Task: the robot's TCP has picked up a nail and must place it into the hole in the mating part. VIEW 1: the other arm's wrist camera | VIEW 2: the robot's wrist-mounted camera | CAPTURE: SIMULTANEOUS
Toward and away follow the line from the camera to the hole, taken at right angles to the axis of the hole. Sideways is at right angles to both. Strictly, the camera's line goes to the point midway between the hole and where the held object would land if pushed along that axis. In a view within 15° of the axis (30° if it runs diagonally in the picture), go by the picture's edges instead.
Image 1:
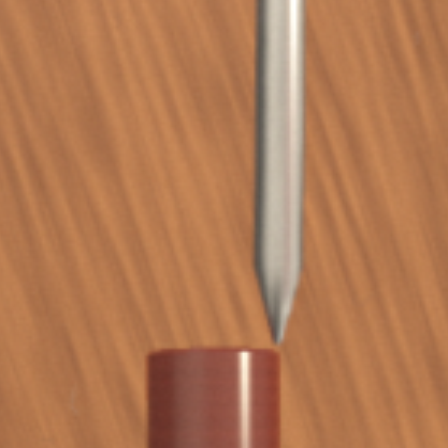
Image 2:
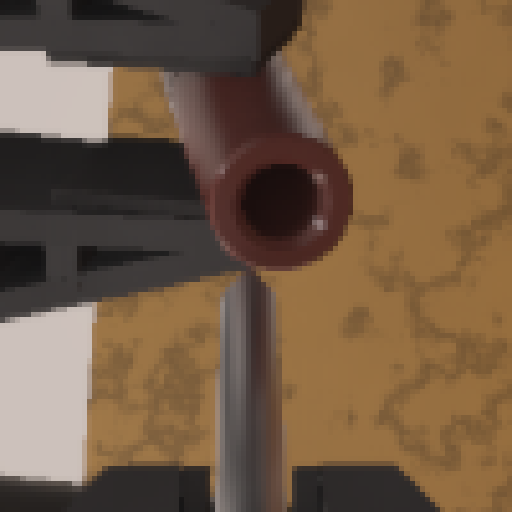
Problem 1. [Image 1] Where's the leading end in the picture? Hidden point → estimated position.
(277, 344)

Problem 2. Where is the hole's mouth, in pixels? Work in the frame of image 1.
(212, 350)

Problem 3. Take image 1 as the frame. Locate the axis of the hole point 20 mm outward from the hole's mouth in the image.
(211, 115)

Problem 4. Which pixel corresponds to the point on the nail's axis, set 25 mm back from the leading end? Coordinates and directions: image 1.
(280, 38)

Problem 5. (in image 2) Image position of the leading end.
(249, 272)

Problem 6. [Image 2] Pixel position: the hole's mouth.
(282, 204)

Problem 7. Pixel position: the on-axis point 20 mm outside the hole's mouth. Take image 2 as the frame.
(326, 302)

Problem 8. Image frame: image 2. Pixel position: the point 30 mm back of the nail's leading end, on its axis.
(250, 450)

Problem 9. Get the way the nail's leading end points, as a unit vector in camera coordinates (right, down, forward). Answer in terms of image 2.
[-0.03, -0.35, 0.94]

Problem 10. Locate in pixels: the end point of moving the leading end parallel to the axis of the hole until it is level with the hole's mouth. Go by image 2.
(248, 270)

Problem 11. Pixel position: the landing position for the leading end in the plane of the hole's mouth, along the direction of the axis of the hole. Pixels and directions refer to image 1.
(277, 348)

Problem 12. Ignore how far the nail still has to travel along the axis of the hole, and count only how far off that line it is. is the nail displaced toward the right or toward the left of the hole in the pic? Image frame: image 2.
toward the left

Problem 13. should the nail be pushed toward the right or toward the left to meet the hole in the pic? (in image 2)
toward the right

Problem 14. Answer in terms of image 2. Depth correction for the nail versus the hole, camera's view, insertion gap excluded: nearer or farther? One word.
nearer

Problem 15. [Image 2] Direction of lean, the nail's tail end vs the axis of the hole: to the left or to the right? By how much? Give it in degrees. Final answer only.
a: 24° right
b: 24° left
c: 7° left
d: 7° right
c

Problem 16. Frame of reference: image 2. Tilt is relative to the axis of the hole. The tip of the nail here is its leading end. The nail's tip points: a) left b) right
b

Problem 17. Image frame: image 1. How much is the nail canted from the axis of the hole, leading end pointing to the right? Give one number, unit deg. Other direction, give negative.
-1

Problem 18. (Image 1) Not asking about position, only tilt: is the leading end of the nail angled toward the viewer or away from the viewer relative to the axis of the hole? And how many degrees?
away, 8°
